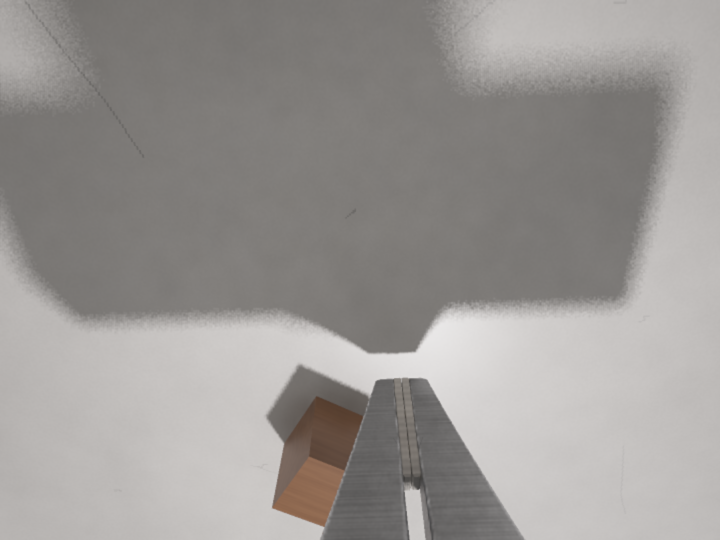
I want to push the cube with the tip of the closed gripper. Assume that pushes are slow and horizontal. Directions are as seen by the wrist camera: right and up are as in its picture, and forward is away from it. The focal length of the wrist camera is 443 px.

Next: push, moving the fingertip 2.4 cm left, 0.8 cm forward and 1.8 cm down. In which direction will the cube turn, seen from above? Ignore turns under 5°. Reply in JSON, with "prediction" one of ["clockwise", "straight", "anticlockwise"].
{"prediction": "anticlockwise"}
